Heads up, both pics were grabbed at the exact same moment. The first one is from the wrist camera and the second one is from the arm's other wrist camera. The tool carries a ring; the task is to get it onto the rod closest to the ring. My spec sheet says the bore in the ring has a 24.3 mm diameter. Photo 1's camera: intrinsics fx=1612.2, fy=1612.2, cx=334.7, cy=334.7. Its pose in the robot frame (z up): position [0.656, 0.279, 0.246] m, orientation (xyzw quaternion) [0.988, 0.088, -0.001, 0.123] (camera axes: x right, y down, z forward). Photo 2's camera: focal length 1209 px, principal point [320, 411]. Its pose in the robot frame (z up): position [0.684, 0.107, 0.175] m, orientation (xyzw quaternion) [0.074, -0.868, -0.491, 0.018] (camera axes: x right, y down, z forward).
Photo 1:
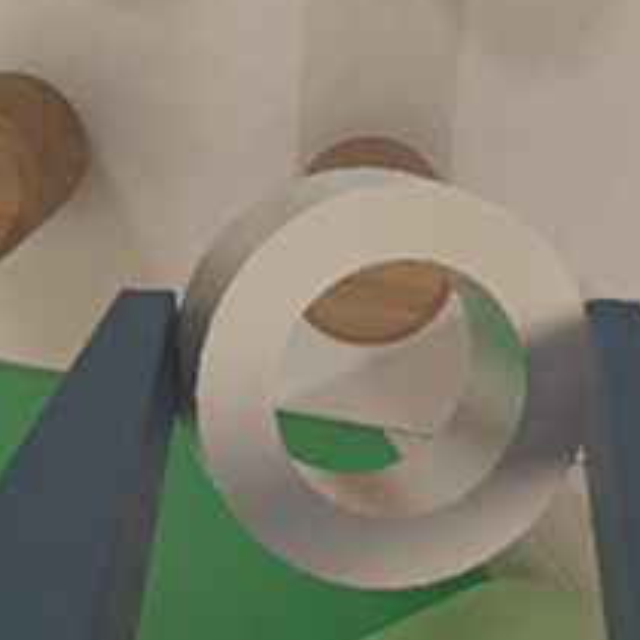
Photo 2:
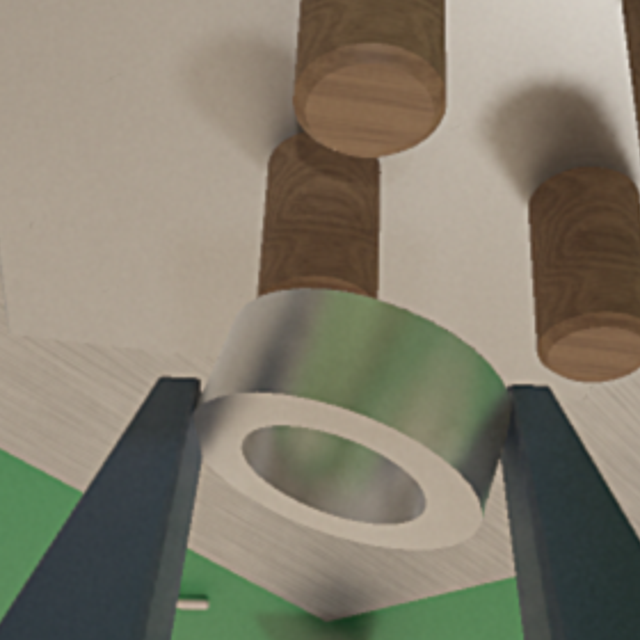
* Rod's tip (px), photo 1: [368, 263]
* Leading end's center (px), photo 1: [357, 357]
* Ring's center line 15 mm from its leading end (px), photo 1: [402, 389]
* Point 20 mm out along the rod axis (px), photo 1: [367, 297]
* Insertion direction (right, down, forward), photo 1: [0.02, -0.24, 0.97]
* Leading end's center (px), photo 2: [369, 377]
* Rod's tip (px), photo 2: [369, 112]
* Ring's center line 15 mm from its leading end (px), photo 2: [333, 476]
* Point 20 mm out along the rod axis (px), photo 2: [366, 215]
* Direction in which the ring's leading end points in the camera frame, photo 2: [0.32, -0.84, 0.44]
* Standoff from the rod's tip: 47.2 mm
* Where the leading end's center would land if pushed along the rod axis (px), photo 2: [375, 112]
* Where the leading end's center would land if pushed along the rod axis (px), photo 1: [361, 263]
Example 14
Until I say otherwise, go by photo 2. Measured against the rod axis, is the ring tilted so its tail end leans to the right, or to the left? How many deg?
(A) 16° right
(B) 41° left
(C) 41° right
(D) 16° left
D
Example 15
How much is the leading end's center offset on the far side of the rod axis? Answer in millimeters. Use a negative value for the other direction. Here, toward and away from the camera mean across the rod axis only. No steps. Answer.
0.0
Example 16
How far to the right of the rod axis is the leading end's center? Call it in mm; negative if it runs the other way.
+0.9
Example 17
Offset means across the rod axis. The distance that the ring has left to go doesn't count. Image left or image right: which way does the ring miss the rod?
Image right
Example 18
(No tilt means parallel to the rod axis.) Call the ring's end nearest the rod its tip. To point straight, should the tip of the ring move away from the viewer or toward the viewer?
away
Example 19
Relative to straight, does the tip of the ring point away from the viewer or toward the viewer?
toward
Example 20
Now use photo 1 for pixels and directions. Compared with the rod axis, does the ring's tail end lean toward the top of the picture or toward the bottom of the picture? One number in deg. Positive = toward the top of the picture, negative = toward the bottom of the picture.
+3
